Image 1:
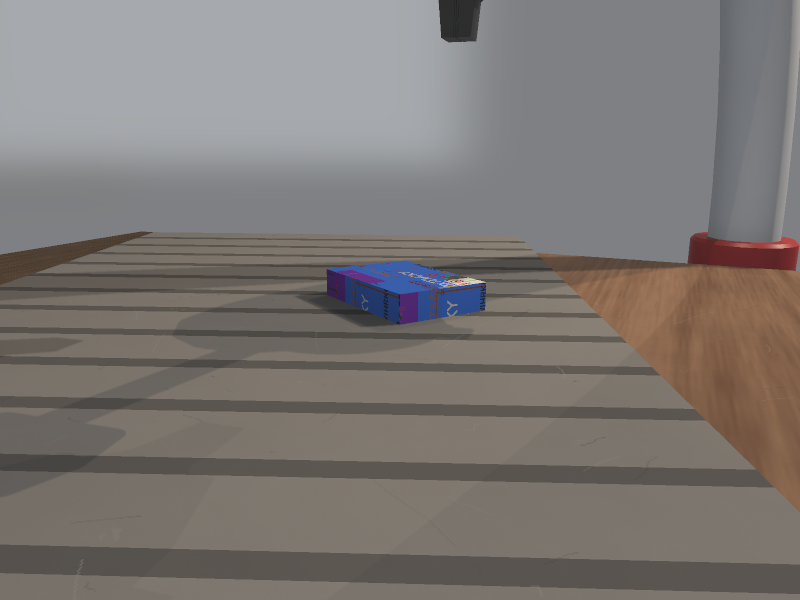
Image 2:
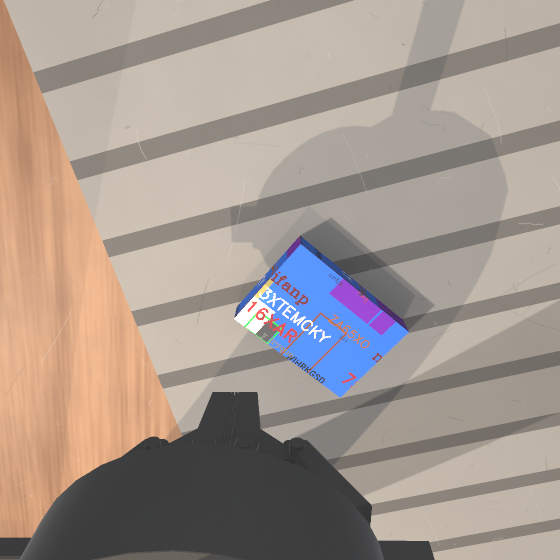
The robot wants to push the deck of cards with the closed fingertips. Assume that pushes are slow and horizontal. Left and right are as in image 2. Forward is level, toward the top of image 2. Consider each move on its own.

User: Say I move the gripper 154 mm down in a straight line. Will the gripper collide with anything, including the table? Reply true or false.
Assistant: true

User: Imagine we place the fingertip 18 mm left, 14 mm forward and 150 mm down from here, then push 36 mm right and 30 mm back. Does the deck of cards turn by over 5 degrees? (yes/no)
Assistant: no

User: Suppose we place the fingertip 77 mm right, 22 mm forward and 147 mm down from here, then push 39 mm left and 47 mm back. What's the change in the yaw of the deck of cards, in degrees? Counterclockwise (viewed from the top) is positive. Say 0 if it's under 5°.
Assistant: 27

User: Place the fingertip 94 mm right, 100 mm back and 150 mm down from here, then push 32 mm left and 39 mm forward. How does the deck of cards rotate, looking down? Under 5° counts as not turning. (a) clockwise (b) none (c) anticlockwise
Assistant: b

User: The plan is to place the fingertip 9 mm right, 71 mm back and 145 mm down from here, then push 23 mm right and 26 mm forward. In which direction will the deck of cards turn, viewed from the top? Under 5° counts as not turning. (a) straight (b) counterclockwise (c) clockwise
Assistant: a

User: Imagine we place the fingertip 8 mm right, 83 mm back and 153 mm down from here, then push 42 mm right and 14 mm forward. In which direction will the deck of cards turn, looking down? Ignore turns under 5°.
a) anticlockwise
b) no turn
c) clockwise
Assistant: a

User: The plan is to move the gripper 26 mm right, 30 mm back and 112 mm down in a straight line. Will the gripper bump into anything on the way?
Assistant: No

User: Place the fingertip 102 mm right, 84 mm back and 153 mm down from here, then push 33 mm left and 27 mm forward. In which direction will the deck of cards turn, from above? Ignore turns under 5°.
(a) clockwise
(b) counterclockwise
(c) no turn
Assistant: c

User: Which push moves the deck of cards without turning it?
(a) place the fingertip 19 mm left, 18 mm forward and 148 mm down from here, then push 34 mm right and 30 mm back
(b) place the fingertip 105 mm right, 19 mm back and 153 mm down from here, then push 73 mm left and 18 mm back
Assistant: (a)

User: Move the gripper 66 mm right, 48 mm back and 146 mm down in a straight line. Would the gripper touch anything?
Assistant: Yes.
